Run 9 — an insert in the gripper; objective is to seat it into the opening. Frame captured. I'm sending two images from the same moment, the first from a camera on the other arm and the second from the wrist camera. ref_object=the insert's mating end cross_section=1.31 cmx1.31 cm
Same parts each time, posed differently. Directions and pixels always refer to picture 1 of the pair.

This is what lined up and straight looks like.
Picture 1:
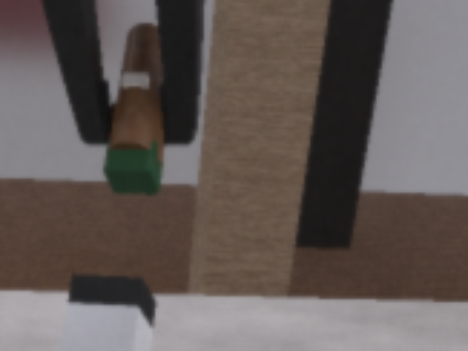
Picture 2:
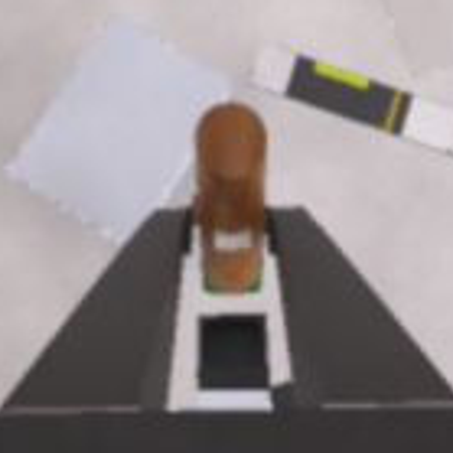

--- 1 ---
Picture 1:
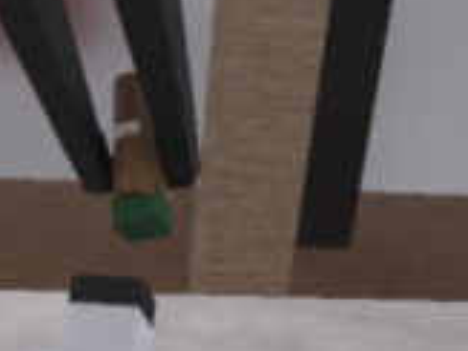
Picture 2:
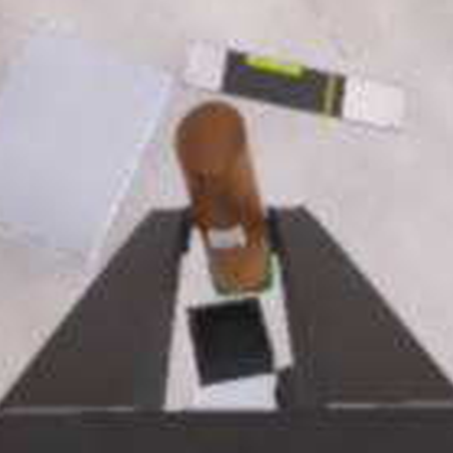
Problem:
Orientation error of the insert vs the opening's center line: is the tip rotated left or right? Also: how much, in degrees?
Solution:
8° right

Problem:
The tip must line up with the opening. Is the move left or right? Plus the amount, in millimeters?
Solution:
4.6 mm left

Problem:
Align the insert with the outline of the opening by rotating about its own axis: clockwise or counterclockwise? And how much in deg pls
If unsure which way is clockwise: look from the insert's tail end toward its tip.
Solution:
11° counterclockwise

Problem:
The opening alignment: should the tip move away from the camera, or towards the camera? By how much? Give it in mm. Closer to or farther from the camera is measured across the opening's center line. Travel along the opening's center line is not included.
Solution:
1.2 mm towards

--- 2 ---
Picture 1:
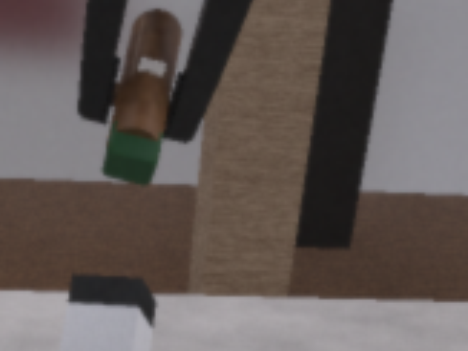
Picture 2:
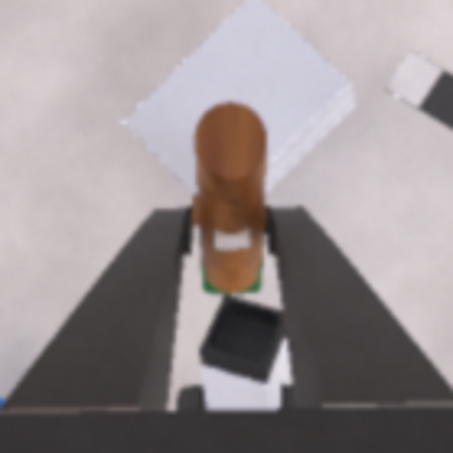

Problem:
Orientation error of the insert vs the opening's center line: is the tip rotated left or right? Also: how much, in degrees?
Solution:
3° left

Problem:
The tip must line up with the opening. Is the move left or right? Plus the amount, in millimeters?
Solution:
1.2 mm right

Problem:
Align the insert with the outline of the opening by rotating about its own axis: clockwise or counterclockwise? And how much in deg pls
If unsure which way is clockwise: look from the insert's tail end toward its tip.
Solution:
21° clockwise

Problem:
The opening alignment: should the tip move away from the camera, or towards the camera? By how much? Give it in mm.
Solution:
4.3 mm away
